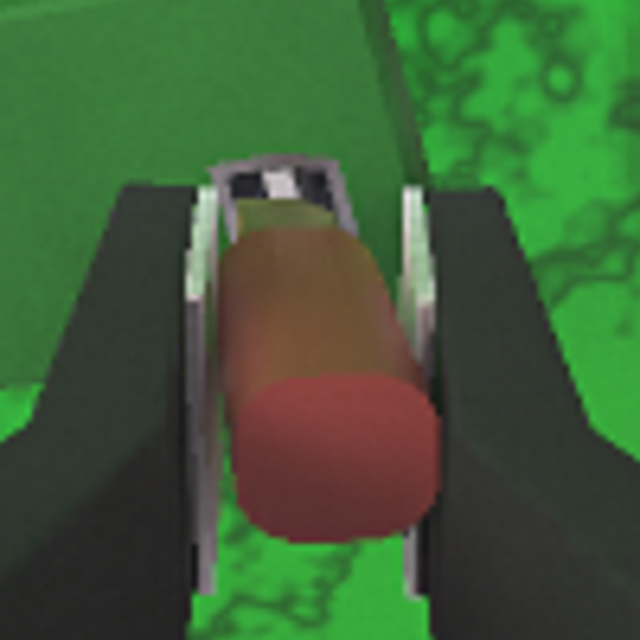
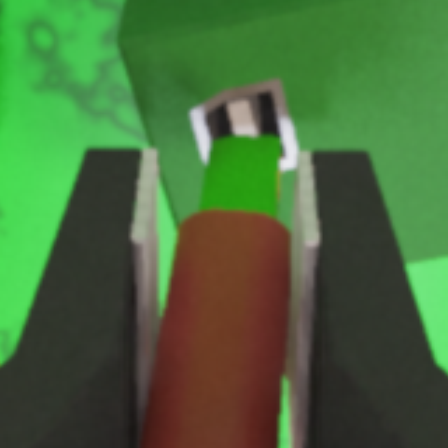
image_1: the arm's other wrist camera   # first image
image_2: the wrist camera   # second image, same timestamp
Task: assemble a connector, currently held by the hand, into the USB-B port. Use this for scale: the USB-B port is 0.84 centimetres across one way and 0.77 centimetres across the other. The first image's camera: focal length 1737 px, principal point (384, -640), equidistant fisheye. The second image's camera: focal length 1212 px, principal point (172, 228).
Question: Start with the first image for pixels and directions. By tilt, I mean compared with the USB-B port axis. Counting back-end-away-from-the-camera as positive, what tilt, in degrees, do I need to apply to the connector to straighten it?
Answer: 12 degrees
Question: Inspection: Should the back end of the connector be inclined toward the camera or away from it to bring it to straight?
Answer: The back end should be inclined 12° away from the camera.
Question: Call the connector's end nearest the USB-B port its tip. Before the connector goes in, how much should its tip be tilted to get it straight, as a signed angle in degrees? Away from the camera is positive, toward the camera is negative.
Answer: -12°
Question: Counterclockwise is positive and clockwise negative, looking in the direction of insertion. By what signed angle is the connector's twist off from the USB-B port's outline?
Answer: -14°
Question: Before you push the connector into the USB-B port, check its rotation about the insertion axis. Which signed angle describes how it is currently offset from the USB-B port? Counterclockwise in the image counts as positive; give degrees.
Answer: -14°
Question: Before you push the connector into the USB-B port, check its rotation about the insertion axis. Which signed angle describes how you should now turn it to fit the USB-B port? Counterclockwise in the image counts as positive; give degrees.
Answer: +14°
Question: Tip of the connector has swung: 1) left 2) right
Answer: 1
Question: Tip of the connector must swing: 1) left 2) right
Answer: 2
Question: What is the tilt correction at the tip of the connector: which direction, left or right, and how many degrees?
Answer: Right, 4°
